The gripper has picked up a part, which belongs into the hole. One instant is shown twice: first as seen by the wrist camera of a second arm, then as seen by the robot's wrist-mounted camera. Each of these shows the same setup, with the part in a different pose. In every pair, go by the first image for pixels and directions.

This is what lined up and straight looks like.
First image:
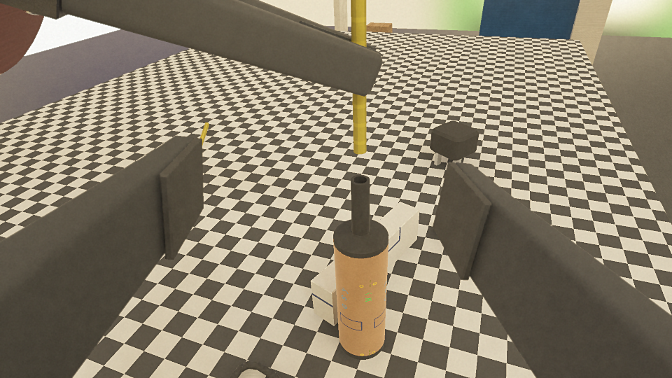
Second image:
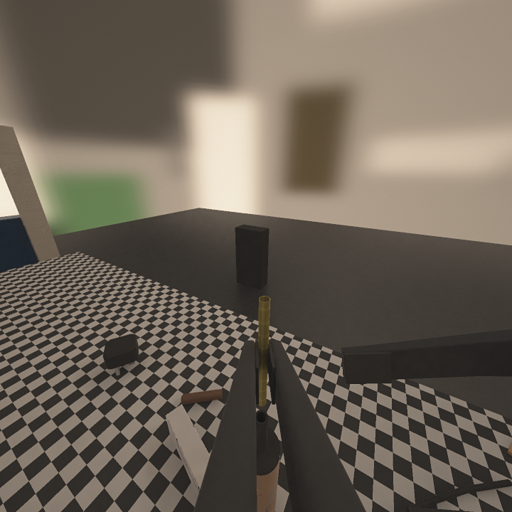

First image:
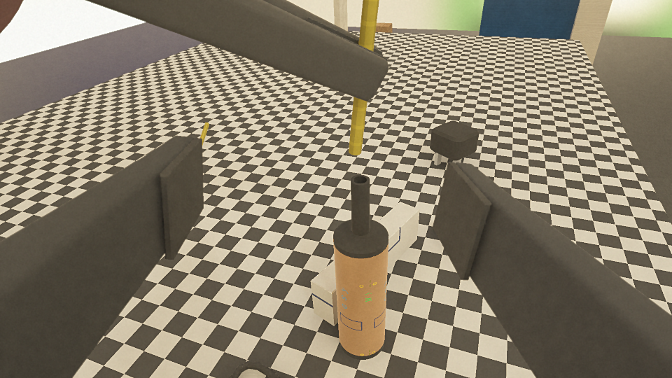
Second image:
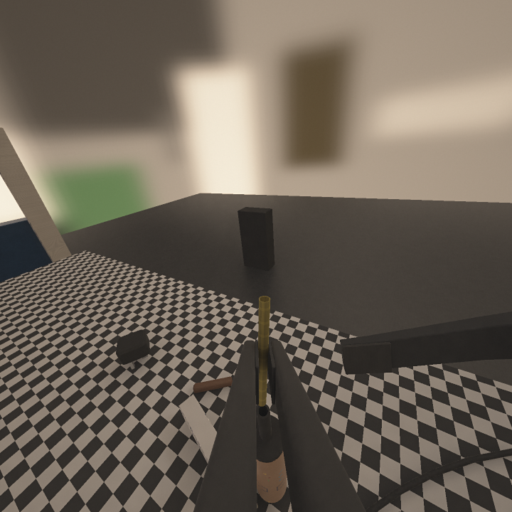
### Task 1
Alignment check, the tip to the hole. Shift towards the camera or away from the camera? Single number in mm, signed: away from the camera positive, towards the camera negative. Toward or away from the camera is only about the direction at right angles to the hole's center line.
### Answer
0

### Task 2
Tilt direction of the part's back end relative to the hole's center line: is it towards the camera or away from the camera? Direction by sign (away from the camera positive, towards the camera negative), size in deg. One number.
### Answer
-4
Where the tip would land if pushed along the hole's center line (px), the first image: (355, 180)

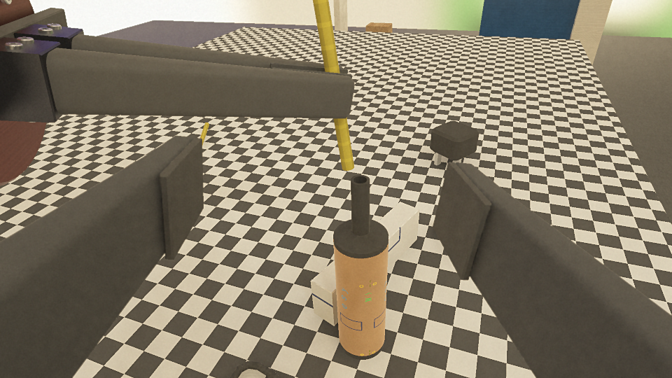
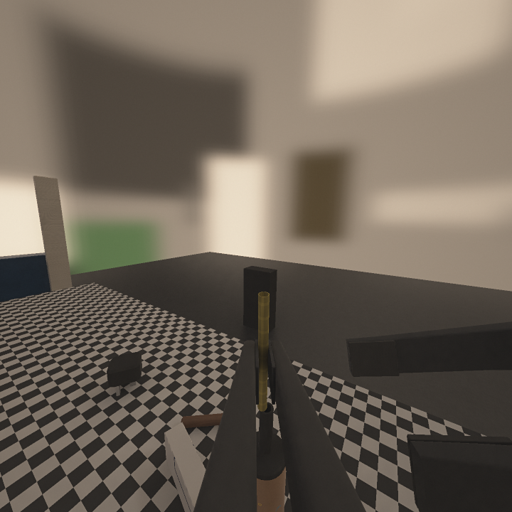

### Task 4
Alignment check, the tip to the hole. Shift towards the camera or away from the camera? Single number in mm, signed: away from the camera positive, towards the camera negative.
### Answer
-2

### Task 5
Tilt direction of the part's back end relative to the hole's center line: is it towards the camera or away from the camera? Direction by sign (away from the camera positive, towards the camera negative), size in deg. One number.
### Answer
-1
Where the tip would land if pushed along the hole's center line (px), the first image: (348, 178)

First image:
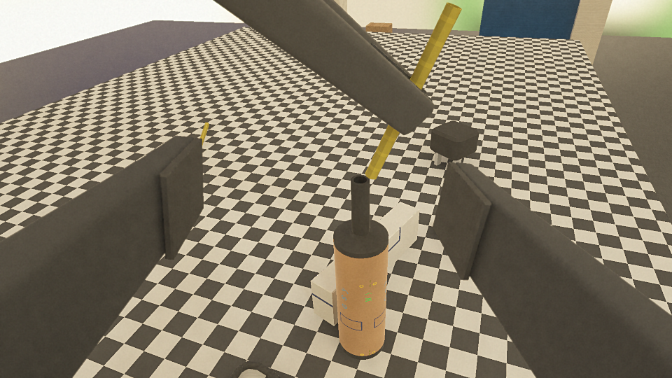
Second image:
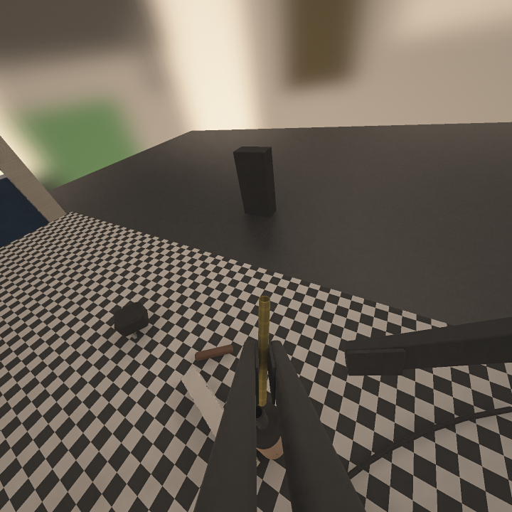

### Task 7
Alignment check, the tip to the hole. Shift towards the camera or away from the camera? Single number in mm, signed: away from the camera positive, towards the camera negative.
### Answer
3

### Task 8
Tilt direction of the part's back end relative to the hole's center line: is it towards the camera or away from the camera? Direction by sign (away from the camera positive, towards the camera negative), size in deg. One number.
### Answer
-4
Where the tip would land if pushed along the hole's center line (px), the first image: (370, 182)
